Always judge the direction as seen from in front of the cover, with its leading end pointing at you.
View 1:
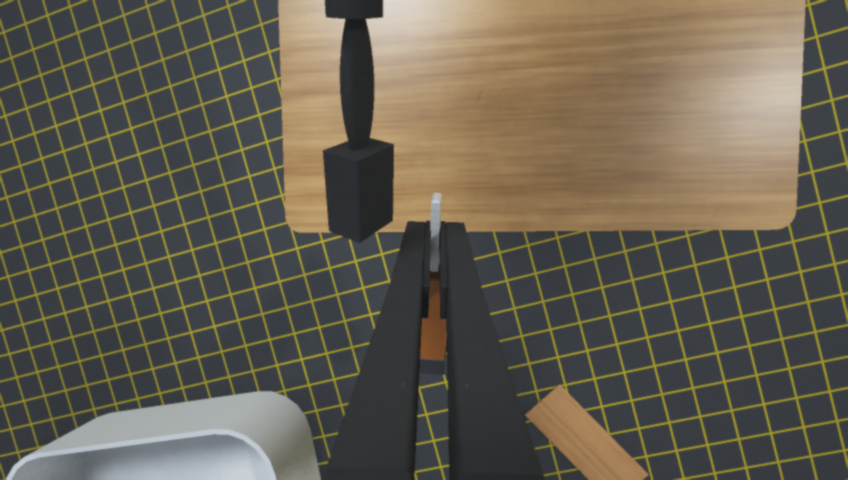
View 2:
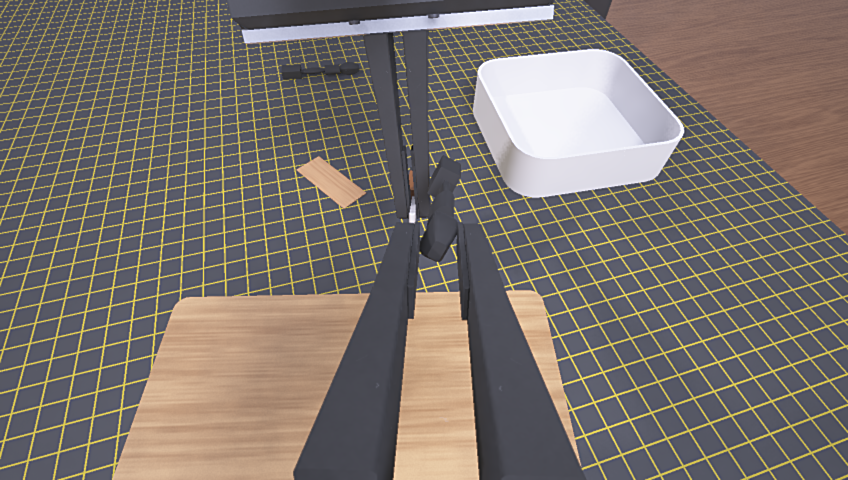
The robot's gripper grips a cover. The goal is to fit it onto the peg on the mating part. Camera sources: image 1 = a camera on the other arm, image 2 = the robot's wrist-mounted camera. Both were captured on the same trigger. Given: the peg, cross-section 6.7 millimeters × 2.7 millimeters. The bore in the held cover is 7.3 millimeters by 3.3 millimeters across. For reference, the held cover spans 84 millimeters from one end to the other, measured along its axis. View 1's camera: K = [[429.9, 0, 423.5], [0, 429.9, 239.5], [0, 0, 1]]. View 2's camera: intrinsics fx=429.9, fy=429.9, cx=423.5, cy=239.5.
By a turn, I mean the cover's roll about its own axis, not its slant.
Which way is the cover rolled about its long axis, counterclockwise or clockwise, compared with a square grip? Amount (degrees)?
26° counterclockwise
